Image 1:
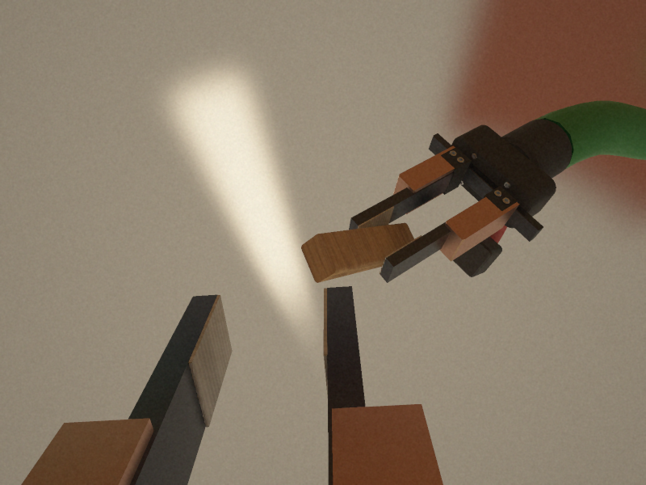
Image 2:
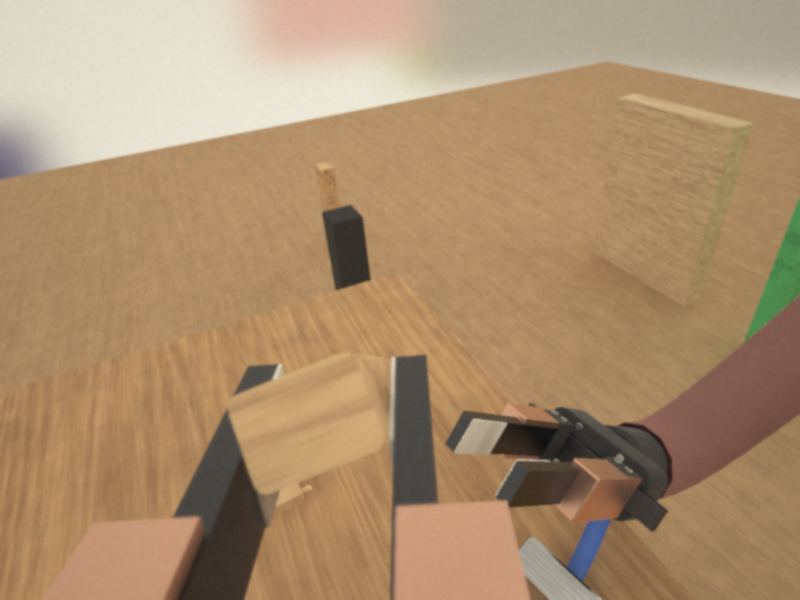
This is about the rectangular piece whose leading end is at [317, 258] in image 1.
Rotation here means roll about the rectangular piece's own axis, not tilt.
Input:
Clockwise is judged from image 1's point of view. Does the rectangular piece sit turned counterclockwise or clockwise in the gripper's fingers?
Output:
Clockwise
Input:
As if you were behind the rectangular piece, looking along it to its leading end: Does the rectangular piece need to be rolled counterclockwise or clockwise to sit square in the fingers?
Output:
Clockwise
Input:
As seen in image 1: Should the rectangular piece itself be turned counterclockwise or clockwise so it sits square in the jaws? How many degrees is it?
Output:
18 degrees counterclockwise
